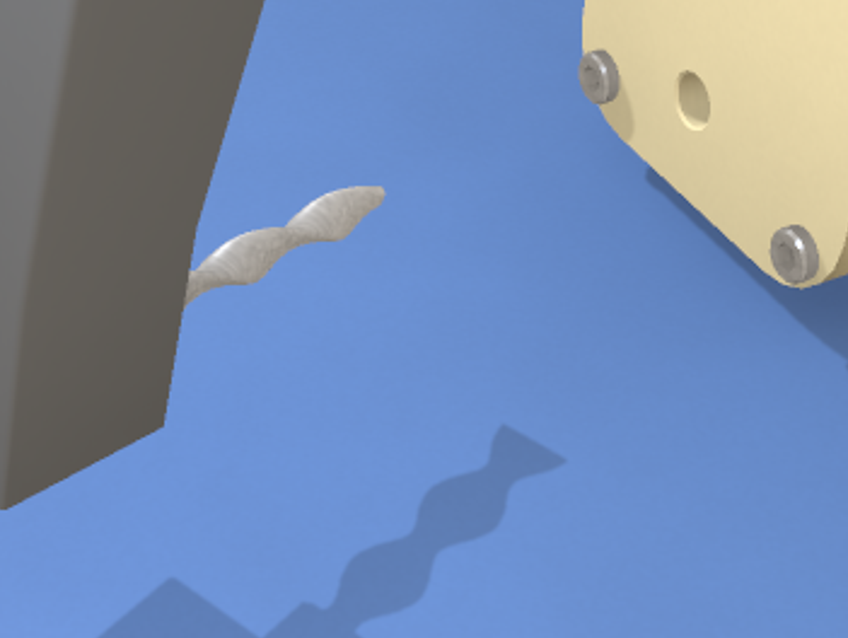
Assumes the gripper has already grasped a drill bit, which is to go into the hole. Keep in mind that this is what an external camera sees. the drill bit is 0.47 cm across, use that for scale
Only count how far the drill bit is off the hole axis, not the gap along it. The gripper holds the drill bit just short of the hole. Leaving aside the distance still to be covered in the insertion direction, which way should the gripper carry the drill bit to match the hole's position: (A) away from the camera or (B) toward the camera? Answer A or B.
A
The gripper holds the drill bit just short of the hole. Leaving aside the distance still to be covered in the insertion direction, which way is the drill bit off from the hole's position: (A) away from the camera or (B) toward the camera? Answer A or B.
B
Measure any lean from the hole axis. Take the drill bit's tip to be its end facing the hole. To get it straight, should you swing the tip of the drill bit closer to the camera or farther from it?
closer
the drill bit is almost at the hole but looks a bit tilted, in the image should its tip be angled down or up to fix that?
its tip should be angled down.
